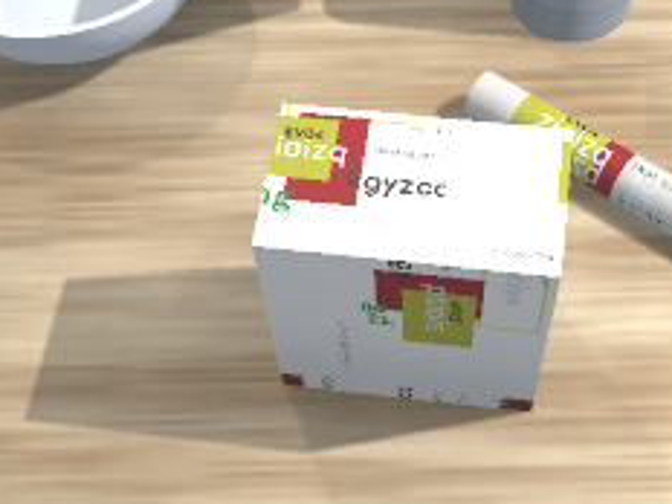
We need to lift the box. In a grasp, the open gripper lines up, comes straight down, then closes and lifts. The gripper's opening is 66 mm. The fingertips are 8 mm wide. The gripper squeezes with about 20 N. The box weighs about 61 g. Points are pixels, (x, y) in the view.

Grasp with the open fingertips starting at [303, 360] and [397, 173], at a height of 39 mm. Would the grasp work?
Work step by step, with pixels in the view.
Way in: clear.
The fingers overlap it by 35 mm from their tips.
Width at the pads: 47 mm
Once gripped, the pads press on it about 15° from head-on.
Weight: about 61 g
Center of mass: [415, 268], 17 mm horizontally from the middle of where it's gripped
The pads can hold that.
Answer: Yes.
